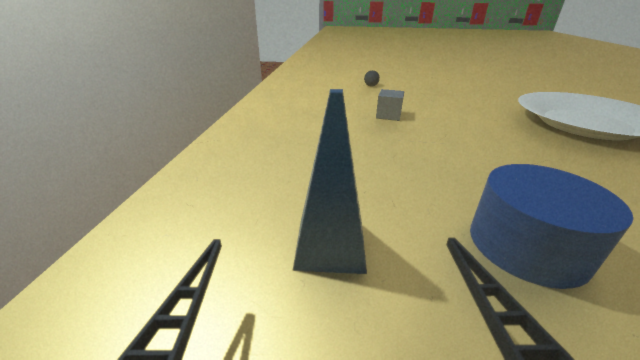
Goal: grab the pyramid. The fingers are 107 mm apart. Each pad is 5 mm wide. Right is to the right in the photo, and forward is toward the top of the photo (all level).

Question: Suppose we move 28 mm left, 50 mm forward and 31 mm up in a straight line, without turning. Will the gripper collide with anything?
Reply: No
